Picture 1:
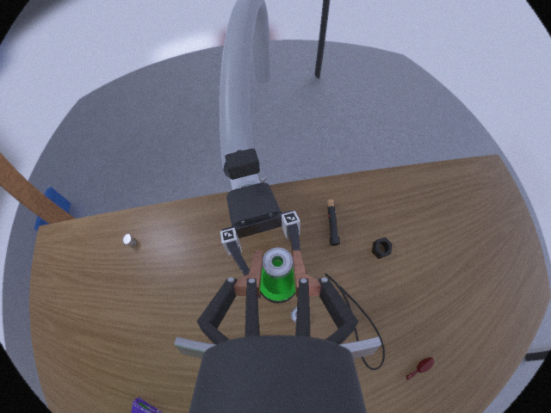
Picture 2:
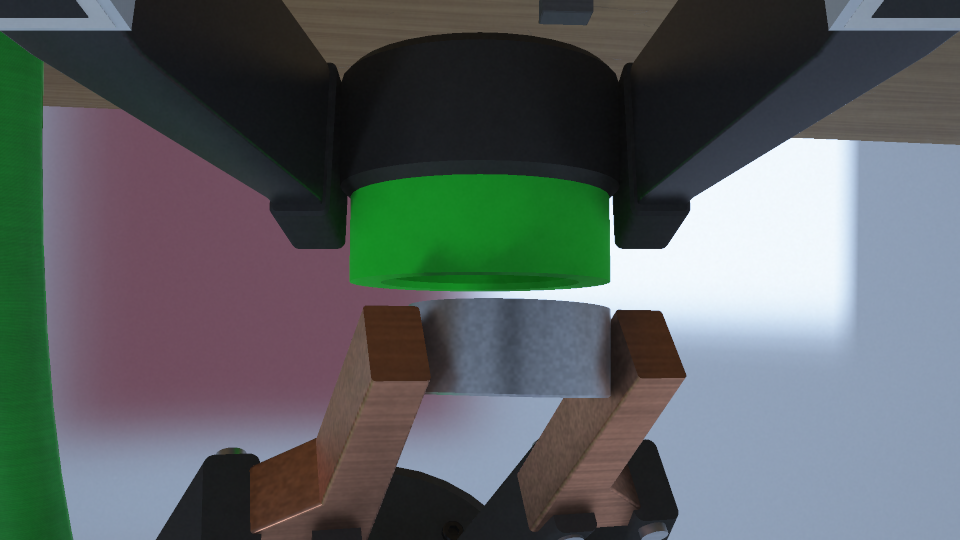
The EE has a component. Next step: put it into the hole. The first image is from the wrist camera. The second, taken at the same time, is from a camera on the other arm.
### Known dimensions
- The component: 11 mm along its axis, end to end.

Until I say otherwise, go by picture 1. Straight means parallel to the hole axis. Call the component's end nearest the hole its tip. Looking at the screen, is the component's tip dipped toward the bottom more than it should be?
Yes
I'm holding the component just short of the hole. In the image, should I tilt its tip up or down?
Up
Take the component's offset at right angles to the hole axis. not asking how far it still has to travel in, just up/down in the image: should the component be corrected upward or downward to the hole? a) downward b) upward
a
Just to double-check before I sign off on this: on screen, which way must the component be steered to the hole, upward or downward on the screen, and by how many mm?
Downward, 12.9 mm
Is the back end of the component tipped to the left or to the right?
left
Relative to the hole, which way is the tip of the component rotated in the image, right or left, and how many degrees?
Right, 2 degrees
